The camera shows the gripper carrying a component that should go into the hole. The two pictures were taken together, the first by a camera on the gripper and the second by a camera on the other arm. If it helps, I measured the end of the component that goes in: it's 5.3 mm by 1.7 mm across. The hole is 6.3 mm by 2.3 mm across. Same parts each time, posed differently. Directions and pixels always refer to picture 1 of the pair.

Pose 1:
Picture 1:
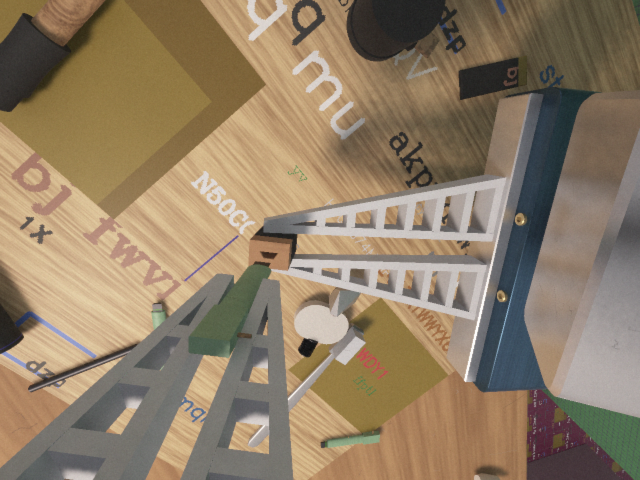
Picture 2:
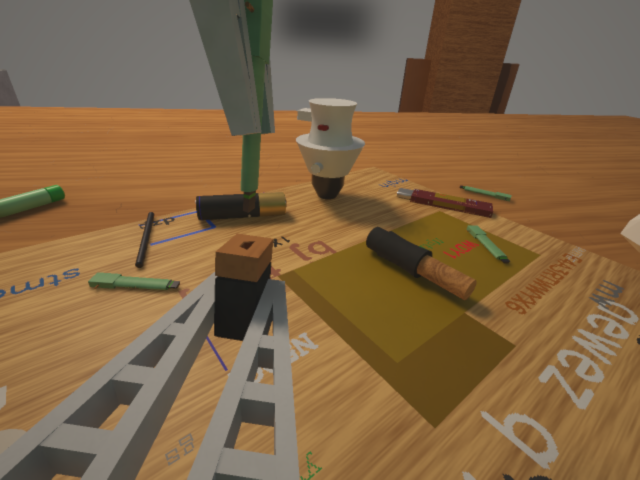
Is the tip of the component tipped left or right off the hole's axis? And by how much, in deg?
0°
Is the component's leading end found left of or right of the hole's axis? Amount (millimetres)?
0.0 mm
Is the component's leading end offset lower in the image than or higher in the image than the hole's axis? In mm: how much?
0.0 mm
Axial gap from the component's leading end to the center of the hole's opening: 9.1 mm

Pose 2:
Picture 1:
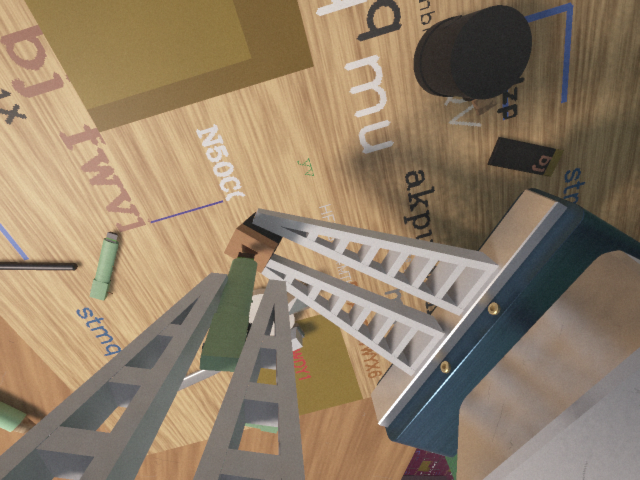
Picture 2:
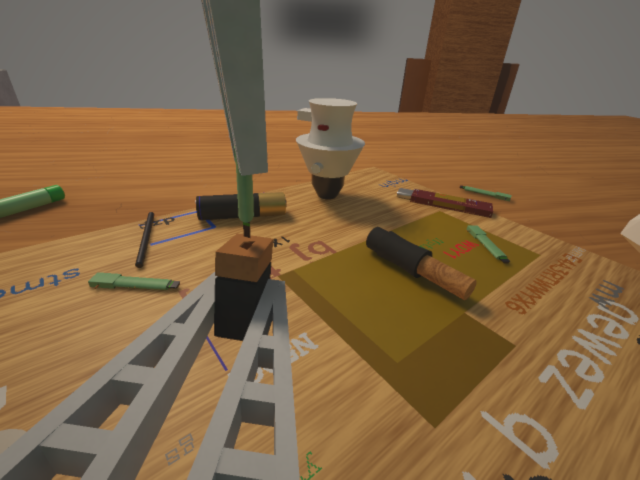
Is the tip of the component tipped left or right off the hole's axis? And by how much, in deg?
10° left
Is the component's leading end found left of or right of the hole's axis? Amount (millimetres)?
0.2 mm right
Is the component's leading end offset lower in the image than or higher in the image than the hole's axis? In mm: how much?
0.1 mm lower
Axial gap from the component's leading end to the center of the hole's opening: 3.1 mm
